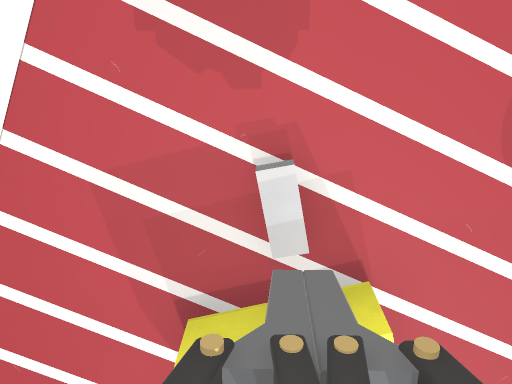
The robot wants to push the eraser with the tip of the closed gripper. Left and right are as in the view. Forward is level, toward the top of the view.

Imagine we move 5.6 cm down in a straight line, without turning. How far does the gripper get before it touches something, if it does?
All the way
